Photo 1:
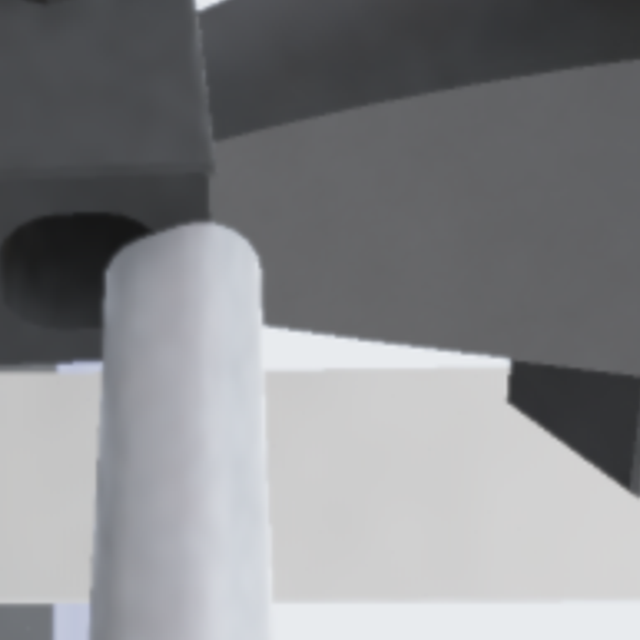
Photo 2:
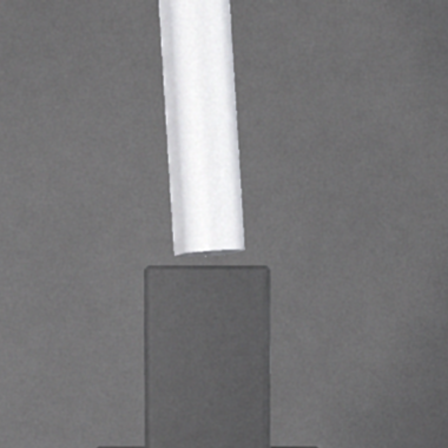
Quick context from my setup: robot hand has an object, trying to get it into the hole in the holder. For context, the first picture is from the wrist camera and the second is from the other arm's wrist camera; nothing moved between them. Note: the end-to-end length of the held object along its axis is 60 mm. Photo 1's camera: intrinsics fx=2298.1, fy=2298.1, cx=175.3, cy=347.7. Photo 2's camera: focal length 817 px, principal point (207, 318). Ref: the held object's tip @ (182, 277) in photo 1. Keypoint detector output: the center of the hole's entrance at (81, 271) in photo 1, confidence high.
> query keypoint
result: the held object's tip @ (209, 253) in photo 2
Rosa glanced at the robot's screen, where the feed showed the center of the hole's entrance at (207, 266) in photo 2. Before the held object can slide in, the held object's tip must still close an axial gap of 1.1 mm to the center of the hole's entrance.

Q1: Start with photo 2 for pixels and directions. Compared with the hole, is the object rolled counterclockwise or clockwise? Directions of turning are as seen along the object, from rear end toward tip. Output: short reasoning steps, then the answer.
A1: Across its tip, its midline runs from (179, 254) to (237, 252)
Matched to the hole, that would run from (178, 255) to (240, 251)
So it's rolled about 21° counterclockwise
Answer: counterclockwise

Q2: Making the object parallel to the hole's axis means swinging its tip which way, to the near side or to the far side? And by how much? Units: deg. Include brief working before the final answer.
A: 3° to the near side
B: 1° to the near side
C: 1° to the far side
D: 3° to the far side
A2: Tip at (209, 253)
20 mm back along its center line: (196, 36)
If it were straight, that would be at (209, 32)
The difference has a component of 3.4 px to the far side
At about 3.26 px/mm, that's 3.4 / 3.26 = 1.0 mm
Its rear end leans asin(1.0 / 20) = 3° that way, so its tip points to the near side
Answer: D

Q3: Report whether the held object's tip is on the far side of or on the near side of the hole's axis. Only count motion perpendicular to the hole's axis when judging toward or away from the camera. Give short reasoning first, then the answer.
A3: Photo 2: tip at (209, 253), hole at (207, 266)
Photo 1: tip at (182, 277), hole at (81, 271)
Let g be the gap along the axis, d the offset away from photo 2's camera, and s the offset to the right in photo 2
s ≈ 0.2 mm
In photo 2 it looks 1.2 mm out along the axis: 1.0 g - 0.02 d = 1.2
In photo 1 it looks 4.9 mm across the axis (right is positive): -1.0 d - 0.02 s = 4.9
Solving: g = 1.1 mm, d = -4.9 mm
Answer: near side
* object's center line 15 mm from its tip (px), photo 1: (181, 478)
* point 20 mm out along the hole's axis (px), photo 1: (86, 524)
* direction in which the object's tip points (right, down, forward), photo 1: [0.01, -0.61, 0.79]
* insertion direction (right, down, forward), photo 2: [0.00, 1.00, 0.05]
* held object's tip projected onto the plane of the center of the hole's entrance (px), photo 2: (209, 265)
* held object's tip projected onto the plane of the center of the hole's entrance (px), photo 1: (181, 265)

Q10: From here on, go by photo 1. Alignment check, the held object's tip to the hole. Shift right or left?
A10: left

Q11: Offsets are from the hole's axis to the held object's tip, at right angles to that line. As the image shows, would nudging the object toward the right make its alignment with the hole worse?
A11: Yes
